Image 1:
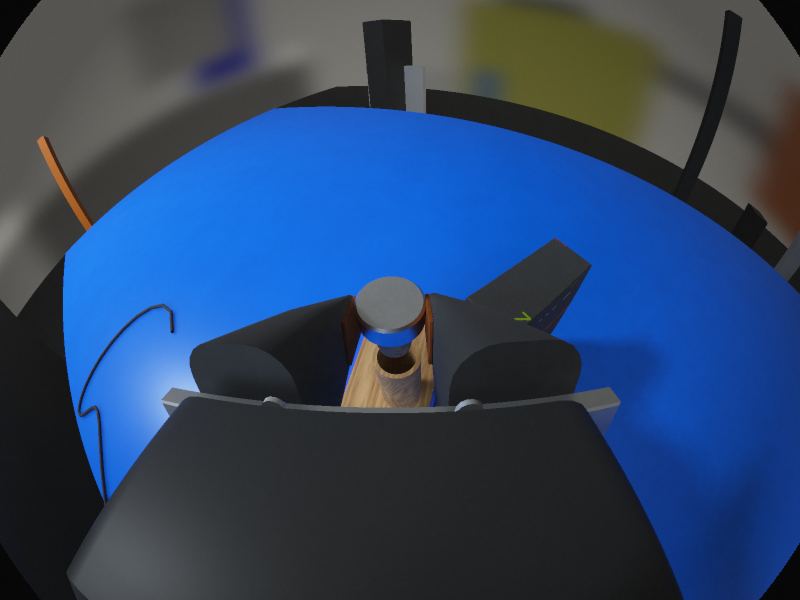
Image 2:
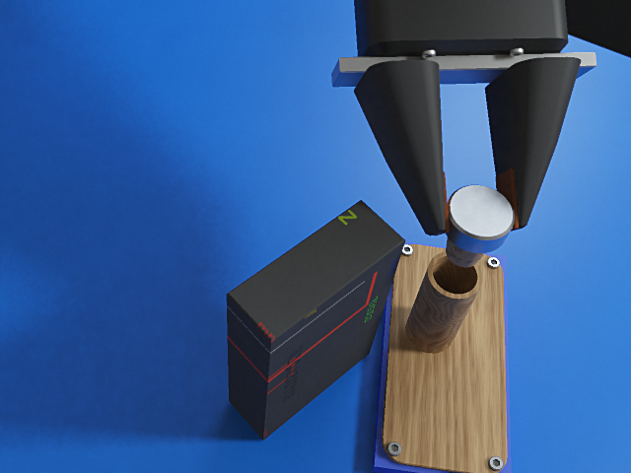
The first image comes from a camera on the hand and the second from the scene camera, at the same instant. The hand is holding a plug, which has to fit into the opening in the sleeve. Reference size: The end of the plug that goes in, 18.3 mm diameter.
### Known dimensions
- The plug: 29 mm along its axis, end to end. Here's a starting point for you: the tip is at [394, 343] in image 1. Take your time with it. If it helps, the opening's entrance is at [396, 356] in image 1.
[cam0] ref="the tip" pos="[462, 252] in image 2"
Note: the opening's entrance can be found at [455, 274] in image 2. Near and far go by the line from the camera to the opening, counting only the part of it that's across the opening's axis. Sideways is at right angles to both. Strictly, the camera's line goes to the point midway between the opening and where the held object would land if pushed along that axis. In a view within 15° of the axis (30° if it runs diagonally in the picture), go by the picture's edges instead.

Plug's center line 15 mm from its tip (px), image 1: [392, 323]
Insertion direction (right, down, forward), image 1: [0.05, 0.62, 0.78]
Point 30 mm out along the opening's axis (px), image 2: [473, 234]
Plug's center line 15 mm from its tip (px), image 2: [472, 231]
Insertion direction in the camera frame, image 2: [-0.08, 0.56, 0.83]
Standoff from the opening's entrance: 14.7 mm
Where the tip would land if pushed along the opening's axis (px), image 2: [454, 271]
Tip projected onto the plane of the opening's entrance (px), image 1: [396, 358]

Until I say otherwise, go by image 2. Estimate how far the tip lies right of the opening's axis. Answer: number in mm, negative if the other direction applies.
-0.7

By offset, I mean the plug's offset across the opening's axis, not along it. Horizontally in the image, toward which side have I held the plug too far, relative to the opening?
The left.

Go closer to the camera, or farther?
Closer.

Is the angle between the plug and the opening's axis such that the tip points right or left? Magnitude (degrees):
0.1° right

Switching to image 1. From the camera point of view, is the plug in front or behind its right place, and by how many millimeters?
In front, 1.4 mm

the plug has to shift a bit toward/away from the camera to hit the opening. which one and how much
away, 1.4 mm
